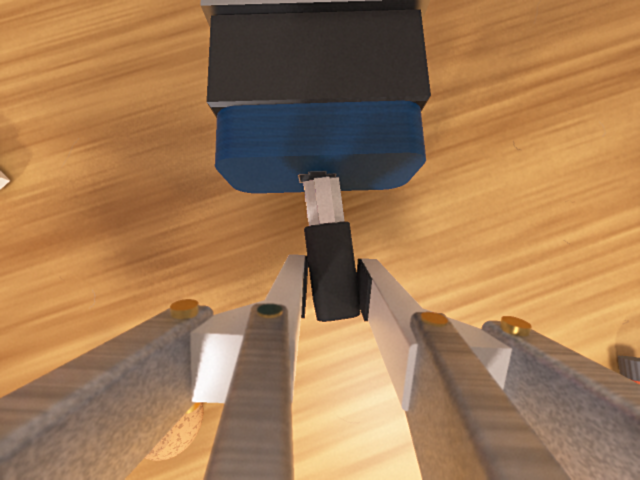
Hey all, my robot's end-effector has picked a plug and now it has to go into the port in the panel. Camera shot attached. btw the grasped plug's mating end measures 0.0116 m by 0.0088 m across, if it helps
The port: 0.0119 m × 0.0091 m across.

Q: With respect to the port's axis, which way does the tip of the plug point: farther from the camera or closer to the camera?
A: closer

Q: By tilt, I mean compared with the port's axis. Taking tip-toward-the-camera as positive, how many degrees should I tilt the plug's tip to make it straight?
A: -8 degrees

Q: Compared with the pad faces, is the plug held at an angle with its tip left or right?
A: left

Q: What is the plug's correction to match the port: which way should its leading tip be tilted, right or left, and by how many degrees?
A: Right, 5 degrees

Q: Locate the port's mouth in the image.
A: x=317, y=178

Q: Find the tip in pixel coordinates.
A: x=320, y=180

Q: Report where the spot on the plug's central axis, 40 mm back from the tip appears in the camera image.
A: x=335, y=298

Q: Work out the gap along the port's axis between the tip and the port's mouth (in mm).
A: 1.2 mm

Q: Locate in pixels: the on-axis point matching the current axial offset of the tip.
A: x=317, y=181

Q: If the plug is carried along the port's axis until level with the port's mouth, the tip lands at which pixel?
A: x=320, y=177

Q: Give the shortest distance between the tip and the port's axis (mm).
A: 1.2 mm
